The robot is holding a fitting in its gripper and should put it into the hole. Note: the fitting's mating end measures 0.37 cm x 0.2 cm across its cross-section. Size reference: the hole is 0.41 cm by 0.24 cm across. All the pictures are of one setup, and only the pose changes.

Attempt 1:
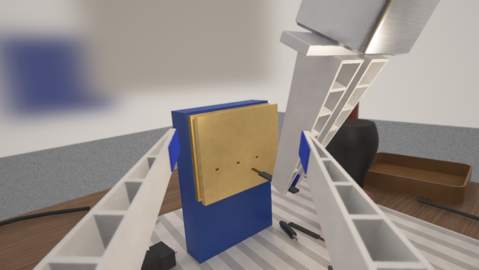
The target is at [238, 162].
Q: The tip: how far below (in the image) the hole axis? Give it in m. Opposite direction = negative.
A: 0.0009
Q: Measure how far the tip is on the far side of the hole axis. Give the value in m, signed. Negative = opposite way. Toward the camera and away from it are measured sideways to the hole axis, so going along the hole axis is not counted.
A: 0.0005
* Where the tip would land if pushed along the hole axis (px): [238, 163]
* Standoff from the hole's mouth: 0.0228 m

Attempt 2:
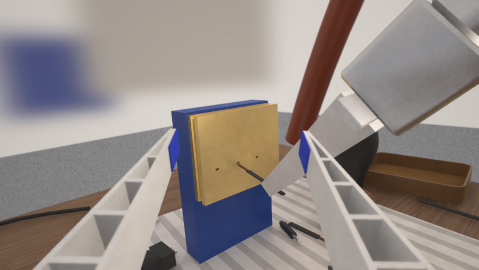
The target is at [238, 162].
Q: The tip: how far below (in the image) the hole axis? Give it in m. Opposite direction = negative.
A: 0.0017
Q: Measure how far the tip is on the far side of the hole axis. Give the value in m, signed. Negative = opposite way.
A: 0.0011
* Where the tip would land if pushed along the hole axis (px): [238, 164]
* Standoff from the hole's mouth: 0.0010 m

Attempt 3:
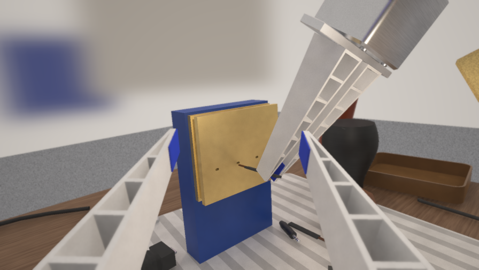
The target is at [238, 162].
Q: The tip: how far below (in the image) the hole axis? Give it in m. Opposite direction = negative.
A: 0.0017
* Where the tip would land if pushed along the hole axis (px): [237, 164]
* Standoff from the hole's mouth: 0.0027 m

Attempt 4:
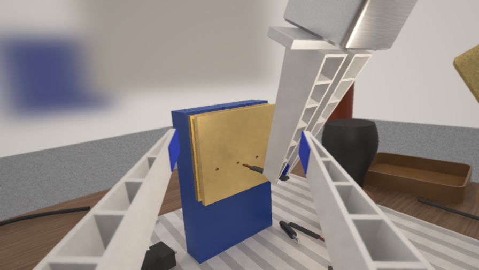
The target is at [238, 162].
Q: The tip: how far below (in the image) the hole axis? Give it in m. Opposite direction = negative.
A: 0.0000
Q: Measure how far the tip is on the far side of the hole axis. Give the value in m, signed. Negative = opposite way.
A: -0.0001
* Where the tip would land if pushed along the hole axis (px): [238, 162]
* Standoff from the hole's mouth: 0.0091 m

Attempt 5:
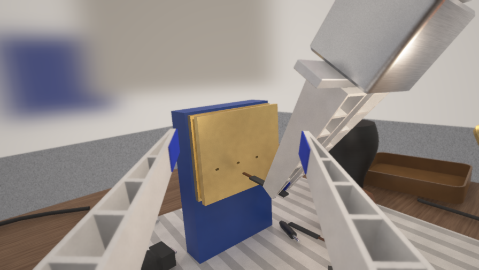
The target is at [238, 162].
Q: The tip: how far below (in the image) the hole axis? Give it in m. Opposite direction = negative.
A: 0.0081
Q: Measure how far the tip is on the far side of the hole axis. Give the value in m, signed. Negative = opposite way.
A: 0.0050
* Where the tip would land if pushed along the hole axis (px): [238, 171]
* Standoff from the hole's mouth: 0.0075 m

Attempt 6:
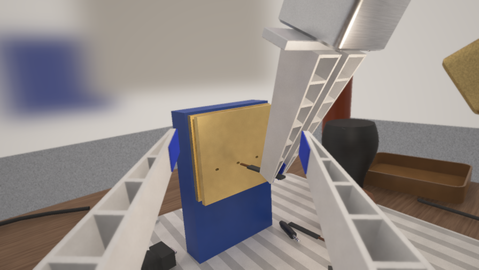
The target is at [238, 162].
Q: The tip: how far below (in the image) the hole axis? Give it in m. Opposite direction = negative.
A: 0.0000
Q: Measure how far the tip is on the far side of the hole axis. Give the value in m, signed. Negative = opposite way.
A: 0.0000
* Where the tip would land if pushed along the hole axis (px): [238, 162]
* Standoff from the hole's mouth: 0.0050 m

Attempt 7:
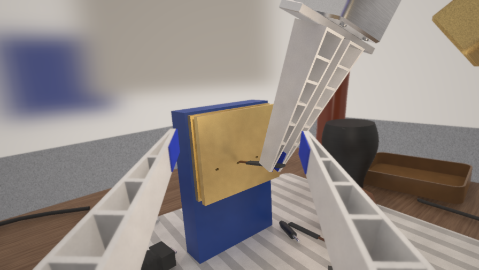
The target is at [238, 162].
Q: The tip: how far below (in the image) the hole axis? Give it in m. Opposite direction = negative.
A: -0.0019
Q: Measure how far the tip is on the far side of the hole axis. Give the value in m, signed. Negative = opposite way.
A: -0.0010
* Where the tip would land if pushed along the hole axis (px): [238, 160]
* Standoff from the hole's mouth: 0.0030 m

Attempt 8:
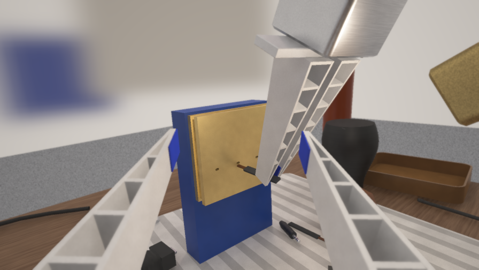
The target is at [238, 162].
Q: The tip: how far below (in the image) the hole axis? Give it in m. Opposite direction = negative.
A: 0.0027
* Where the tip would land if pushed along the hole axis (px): [237, 165]
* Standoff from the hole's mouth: 0.0006 m
